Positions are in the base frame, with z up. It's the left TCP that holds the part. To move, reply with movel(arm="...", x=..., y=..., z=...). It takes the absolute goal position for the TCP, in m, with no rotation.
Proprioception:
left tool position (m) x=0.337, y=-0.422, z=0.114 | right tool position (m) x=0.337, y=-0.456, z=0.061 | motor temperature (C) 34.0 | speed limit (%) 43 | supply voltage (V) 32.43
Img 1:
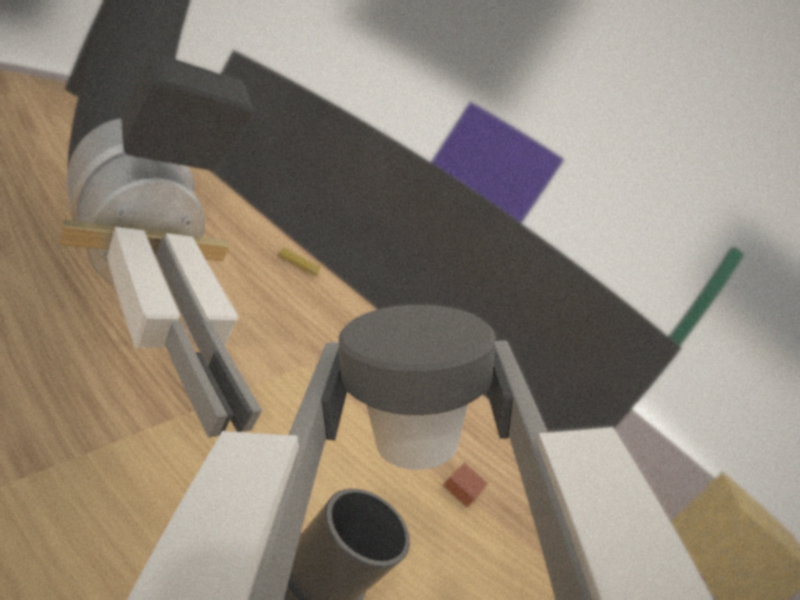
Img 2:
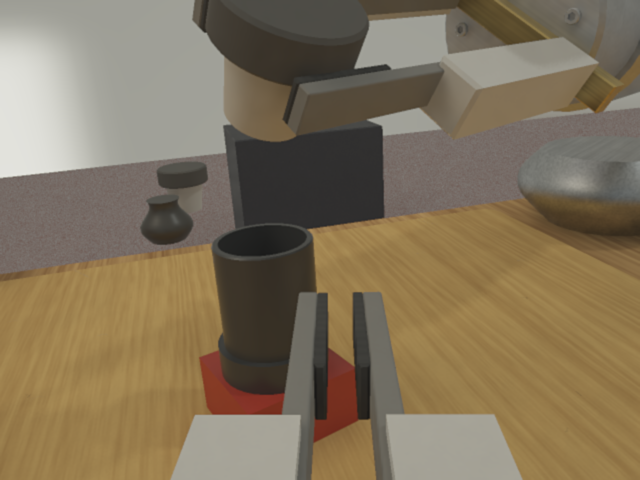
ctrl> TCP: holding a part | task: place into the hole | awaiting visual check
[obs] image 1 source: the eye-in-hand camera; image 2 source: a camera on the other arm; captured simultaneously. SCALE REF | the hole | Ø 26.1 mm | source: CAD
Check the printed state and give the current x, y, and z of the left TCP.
x=0.337, y=-0.422, z=0.114
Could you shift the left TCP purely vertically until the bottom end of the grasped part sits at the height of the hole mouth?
movel(arm="left", x=0.337, y=-0.422, z=0.078)
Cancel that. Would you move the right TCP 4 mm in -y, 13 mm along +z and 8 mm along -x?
movel(arm="right", x=0.329, y=-0.460, z=0.074)
